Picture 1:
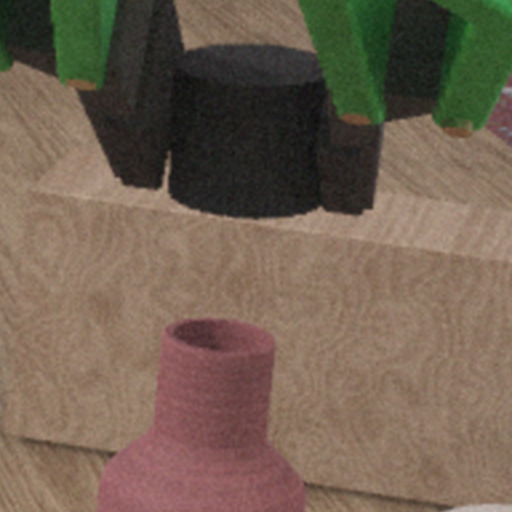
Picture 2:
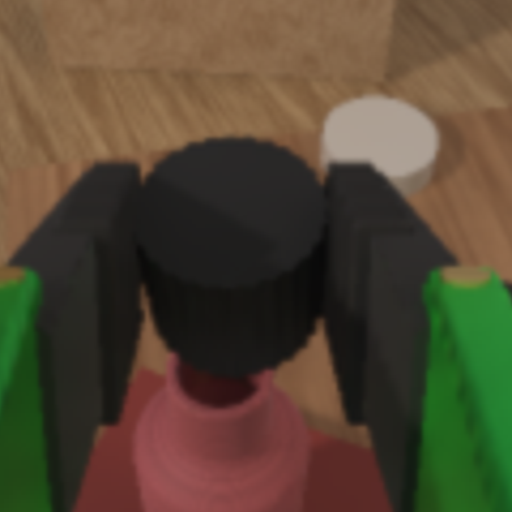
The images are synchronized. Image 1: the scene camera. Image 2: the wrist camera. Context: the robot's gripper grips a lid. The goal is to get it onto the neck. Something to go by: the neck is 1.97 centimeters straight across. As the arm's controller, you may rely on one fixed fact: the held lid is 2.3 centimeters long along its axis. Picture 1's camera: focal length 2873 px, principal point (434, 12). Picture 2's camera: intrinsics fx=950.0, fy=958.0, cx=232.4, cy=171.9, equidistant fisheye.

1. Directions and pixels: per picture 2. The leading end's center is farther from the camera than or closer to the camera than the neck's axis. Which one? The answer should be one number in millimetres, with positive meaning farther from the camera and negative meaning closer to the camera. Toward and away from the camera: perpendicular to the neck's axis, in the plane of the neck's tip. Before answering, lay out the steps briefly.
Picture 2: leading end at (236, 301), neck at (220, 369)
Picture 1: leading end at (248, 194), neck at (219, 335)
Let g be the gap along the axis, d the offset away from picture 2's camera, and s the offset to the right in picture 2
s ≈ 2.9 mm
In picture 2 it looks 10.4 mm out along the axis: 0.54 g + 0.84 d - 0.01 s = 10.4
In picture 1 it looks 24.0 mm out along the axis: 0.95 g + 0.32 d - 0.03 s = 24.0
Solving: g = 27.0 mm, d = -5.0 mm
So: -5.0
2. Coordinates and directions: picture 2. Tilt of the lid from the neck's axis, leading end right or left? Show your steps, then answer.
Leading end at (236, 301)
20 mm back along its center line: (230, 219)
If it were straight, that would be at (237, 214)
The difference has a component of 7.1 px left
At about 7.23 px/mm, that's 7.1 / 7.23 = 1.0 mm
Its tail end leans asin(1.0 / 20) = 3° that way, so its leading end points right
So: Right
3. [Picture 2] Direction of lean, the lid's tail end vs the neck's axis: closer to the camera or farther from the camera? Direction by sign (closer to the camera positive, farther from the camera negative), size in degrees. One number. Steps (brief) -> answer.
Leading end at (236, 301)
20 mm back along its center line: (230, 219)
If it were straight, that would be at (237, 214)
The difference has a component of 4.7 px closer to the camera
At about 5.42 px/mm, that's 4.7 / 5.42 = 0.9 mm
Its tail end leans asin(0.9 / 20) = 3° that way, so its leading end points farther from the camera
So: 3
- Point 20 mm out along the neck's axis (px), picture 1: (231, 224)
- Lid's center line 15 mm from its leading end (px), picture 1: (252, 108)
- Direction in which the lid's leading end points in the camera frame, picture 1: [-0.06, 0.97, 0.24]
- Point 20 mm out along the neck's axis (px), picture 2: (218, 303)
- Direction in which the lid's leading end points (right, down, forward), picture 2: [0.05, 0.67, 0.74]
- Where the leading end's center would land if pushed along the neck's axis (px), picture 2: (236, 393)
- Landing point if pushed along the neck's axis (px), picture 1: (232, 346)
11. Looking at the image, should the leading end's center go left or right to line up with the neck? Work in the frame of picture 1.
Left
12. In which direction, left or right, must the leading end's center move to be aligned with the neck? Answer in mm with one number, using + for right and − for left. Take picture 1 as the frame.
-2.4
